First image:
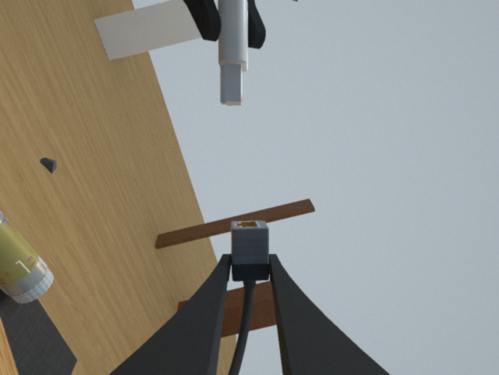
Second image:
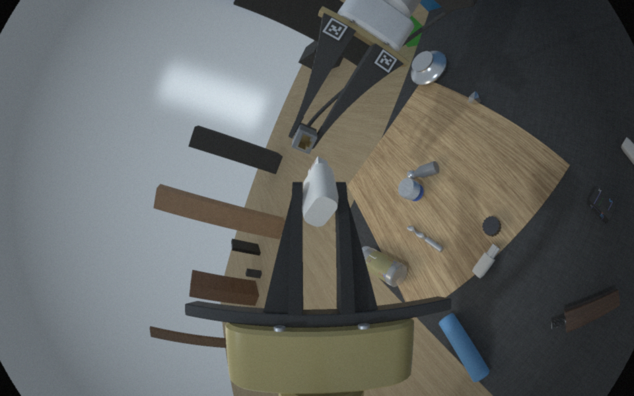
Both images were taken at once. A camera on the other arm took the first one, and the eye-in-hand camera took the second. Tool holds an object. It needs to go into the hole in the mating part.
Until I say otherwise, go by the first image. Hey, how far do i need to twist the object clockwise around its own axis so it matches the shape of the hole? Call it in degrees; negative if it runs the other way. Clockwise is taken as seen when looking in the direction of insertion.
-5

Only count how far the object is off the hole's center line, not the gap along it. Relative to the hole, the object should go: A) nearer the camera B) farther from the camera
B

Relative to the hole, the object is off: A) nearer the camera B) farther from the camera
A

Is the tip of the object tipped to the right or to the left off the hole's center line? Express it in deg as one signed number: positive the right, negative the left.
0

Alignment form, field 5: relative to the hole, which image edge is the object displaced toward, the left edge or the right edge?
Left edge

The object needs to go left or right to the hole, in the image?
Right

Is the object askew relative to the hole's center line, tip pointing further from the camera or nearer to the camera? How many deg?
0 deg

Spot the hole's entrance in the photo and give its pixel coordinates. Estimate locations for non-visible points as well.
(249, 224)

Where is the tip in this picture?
(233, 103)

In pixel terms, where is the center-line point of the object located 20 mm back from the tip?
(233, 55)

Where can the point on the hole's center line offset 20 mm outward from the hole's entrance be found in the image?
(248, 181)

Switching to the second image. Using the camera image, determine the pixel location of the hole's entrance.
(304, 142)

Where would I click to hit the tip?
(317, 166)

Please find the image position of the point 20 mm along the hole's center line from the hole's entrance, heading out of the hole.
(303, 151)

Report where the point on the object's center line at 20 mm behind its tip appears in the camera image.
(318, 182)

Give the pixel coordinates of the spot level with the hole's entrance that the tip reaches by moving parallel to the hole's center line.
(315, 138)

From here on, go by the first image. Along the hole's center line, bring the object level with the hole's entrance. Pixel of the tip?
(235, 227)

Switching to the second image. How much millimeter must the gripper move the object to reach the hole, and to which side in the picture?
9.0 mm to the left
